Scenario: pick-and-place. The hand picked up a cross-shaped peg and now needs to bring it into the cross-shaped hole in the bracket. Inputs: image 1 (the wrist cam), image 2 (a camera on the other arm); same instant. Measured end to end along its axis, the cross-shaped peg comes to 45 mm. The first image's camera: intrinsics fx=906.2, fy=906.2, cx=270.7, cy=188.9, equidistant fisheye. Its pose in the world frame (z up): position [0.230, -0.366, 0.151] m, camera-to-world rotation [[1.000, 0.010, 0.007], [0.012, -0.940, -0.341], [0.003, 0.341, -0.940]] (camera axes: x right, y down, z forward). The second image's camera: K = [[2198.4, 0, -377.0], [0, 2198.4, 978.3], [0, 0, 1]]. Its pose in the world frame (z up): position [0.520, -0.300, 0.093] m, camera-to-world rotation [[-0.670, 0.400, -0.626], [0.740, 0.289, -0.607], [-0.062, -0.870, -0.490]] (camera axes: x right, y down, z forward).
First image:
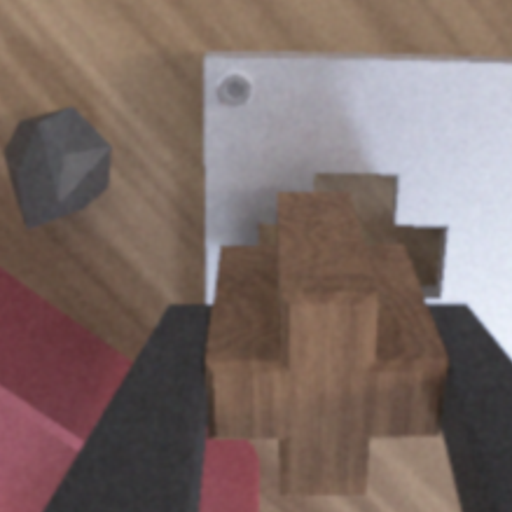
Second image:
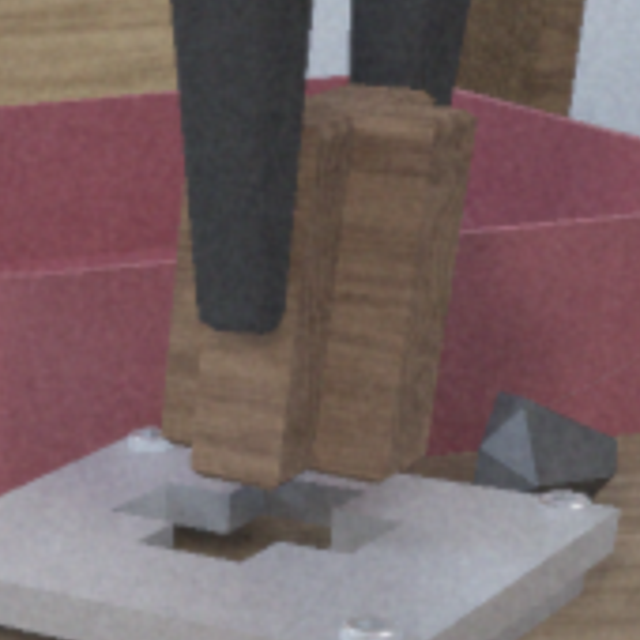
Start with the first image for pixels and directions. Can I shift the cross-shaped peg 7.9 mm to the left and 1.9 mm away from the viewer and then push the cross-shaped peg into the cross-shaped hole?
Not yet. That move goes the wrong way. Tilt the cross-shaped peg's rear end 2 degrees away from the viewer, pivoting on its leading end. Move the cross-shaped peg 7.9 mm to the right and 1.9 mm away from the viewer. Then push it straight in.
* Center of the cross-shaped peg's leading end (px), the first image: (311, 275)
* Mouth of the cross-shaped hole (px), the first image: (352, 262)
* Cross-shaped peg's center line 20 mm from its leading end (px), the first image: (317, 323)
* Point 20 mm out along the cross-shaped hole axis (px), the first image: (362, 311)
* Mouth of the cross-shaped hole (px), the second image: (253, 516)
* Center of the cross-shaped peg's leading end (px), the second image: (289, 454)
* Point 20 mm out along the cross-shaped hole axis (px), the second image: (265, 370)
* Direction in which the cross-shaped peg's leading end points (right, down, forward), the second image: [0.04, 0.86, 0.51]
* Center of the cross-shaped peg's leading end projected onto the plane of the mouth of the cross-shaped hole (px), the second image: (285, 501)
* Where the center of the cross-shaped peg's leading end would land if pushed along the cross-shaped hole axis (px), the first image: (309, 260)

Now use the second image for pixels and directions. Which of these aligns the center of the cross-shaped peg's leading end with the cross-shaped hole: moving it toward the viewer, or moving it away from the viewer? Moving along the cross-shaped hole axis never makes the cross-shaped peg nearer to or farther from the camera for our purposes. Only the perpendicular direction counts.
Toward

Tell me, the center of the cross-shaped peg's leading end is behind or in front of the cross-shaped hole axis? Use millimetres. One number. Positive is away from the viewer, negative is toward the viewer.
7.0
